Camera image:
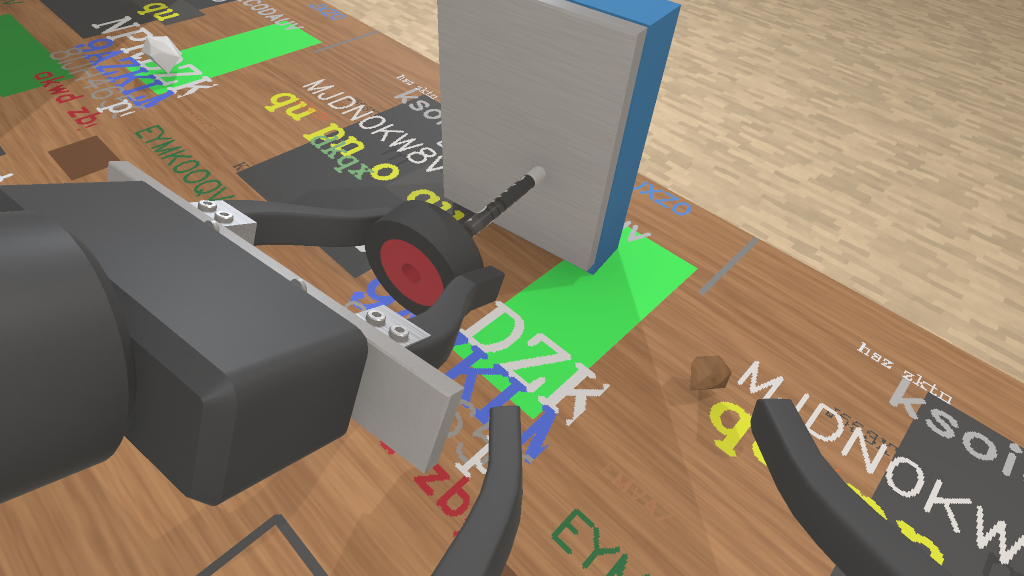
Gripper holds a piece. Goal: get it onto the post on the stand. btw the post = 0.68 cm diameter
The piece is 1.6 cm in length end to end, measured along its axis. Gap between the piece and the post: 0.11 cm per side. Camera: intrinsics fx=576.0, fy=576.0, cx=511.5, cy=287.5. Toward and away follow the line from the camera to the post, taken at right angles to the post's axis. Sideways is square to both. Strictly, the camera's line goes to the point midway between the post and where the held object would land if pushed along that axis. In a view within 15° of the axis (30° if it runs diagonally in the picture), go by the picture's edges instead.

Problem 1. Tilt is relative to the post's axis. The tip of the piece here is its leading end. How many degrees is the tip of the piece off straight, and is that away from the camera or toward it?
3°, away from the camera
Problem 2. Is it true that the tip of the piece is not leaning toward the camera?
Yes
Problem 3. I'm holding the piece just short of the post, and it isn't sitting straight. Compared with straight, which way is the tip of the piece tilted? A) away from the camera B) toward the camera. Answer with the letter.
A
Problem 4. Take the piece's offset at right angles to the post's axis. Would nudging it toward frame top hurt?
Yes
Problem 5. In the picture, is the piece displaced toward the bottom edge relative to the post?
No
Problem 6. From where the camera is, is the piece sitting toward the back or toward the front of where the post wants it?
front
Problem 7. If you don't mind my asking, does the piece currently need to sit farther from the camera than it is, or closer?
farther
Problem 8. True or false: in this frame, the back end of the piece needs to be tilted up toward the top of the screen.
True
